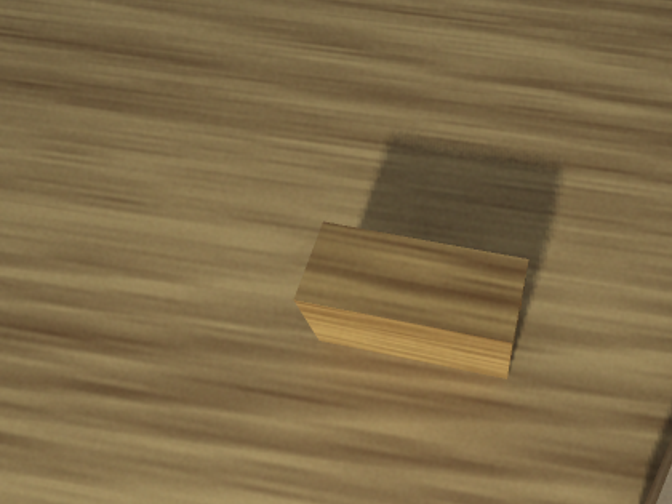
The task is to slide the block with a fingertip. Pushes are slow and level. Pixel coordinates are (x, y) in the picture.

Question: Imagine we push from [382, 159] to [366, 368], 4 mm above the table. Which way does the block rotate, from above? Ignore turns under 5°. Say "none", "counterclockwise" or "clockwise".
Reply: counterclockwise
